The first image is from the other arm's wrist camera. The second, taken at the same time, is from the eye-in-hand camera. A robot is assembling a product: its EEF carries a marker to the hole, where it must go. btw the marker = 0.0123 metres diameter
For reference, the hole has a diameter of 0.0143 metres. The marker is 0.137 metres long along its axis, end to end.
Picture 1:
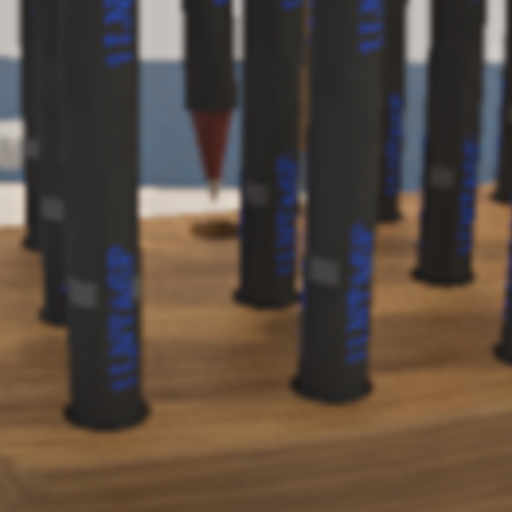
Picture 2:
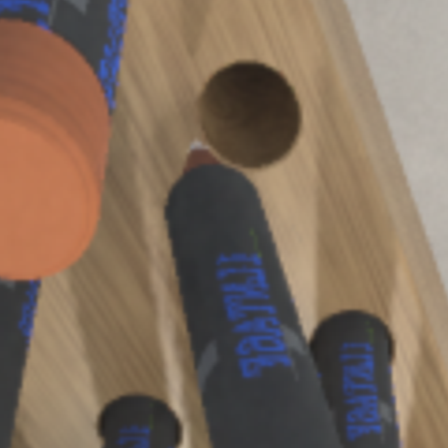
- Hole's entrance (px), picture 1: [219, 229]
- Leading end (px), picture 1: [213, 203]
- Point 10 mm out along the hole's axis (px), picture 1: [219, 189]
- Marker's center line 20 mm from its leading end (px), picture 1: [211, 116]
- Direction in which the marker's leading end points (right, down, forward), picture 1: [0.03, 1.00, 0.00]
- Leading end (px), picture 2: [196, 145]
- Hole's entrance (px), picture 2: [249, 117]
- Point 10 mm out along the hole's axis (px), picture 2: [250, 150]
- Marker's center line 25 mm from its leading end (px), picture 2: [217, 227]
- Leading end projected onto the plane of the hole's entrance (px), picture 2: [197, 115]
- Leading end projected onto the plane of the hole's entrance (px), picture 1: [213, 240]
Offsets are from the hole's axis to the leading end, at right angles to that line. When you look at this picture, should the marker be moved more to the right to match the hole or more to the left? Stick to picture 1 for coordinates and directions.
right
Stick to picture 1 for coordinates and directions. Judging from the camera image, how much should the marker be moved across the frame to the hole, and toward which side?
1.3 mm toward the right
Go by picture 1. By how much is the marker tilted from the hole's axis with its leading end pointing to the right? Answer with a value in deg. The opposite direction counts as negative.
2
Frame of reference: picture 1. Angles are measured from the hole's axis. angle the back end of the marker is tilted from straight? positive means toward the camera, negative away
-8°
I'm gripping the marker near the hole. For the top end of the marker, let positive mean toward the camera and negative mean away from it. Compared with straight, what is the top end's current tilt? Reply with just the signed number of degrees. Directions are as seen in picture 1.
-8
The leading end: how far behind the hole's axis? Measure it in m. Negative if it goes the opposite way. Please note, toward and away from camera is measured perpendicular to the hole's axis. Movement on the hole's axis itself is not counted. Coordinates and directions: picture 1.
-0.0072
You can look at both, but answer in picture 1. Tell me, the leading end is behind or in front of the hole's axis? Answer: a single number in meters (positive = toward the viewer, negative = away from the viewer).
0.0072
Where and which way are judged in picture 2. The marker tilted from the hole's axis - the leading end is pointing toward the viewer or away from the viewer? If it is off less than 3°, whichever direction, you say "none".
Away
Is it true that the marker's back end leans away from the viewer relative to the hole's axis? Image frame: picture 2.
No
